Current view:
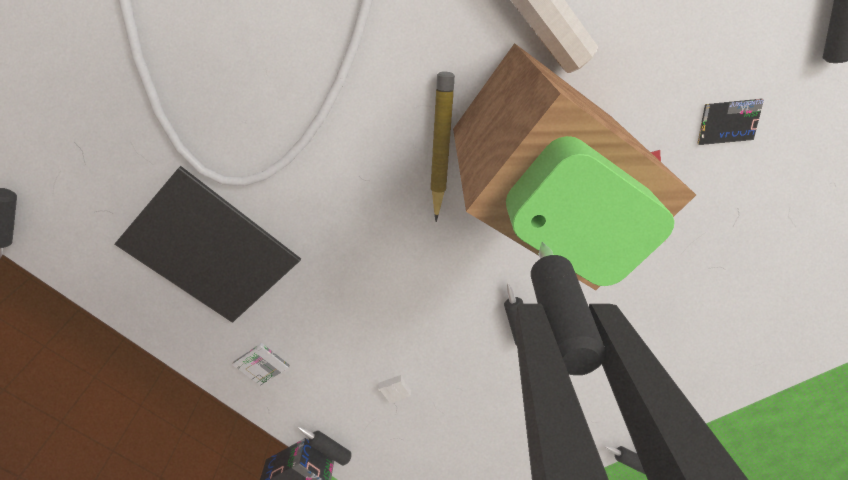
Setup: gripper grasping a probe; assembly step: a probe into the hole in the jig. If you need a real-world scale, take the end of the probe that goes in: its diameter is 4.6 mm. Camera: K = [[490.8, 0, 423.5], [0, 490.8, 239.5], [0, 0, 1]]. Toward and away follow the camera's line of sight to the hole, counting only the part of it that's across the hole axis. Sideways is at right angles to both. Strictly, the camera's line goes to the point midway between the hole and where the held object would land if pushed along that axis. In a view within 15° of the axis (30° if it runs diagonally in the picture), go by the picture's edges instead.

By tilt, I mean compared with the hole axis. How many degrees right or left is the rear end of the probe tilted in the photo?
2° left.
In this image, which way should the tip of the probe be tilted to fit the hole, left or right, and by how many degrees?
Left, 2 degrees
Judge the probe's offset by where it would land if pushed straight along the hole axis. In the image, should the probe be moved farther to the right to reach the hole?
Yes
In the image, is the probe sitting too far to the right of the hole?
No
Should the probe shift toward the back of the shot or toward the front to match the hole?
Toward the front
